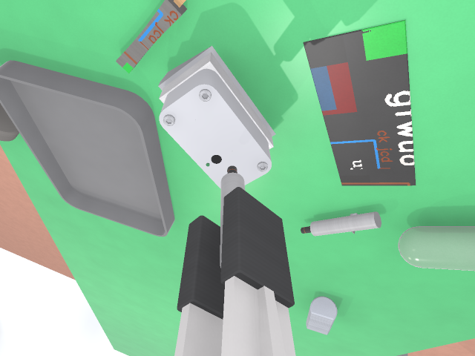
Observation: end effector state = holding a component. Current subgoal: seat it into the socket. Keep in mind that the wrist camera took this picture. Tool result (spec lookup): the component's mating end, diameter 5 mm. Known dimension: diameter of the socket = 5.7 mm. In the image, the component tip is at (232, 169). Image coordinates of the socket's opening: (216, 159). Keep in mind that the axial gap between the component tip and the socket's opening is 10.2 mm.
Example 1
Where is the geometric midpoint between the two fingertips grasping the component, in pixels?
(235, 221)

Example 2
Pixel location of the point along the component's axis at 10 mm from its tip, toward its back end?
(232, 181)

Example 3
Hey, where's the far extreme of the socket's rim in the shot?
(216, 163)

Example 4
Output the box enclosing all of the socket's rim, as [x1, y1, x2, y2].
[211, 154, 221, 163]

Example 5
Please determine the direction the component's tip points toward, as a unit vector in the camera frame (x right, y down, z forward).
[-0.03, -0.58, 0.82]

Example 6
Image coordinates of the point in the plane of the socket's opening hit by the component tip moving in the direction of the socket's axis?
(232, 158)

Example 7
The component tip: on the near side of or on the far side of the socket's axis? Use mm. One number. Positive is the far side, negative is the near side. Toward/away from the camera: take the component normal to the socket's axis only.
-0.9

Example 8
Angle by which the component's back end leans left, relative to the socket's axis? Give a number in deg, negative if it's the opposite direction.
-1

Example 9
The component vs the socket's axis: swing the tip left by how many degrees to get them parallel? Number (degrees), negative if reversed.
-1
